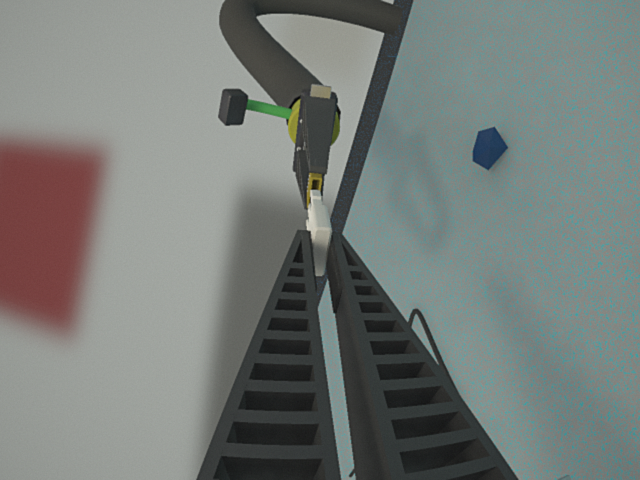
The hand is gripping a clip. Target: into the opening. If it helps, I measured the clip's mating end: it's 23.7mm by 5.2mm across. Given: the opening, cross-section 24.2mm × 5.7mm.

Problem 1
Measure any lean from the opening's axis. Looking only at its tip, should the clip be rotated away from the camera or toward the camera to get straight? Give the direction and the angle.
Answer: Toward the camera, 2°

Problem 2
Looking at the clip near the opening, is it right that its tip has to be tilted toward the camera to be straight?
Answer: Yes

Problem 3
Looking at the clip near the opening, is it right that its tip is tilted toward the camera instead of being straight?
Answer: No

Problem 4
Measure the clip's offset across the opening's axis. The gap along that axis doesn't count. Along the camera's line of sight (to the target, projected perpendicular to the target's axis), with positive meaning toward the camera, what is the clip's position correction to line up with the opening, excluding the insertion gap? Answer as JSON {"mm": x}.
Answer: {"mm": -27}

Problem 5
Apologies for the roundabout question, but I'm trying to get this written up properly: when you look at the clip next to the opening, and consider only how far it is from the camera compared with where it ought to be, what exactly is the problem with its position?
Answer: It's too close to the camera

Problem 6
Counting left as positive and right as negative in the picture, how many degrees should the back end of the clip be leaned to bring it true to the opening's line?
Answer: 3°

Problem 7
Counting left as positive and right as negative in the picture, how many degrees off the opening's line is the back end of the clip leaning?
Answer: -3°
